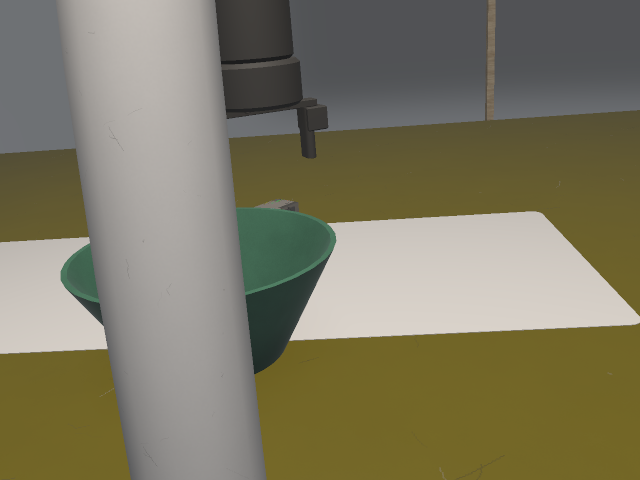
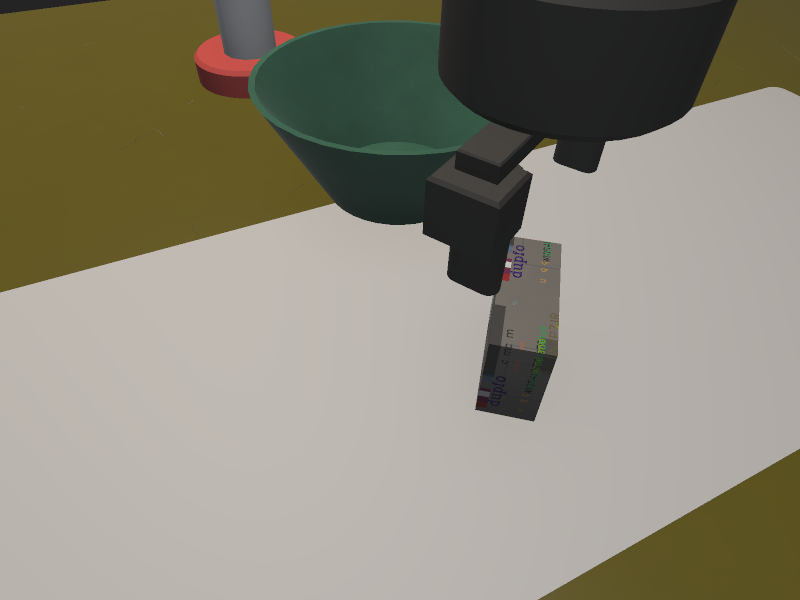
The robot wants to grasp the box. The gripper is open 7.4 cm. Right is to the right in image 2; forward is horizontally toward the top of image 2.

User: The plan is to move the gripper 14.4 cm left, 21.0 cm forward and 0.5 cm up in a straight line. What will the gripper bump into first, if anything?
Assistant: Nothing
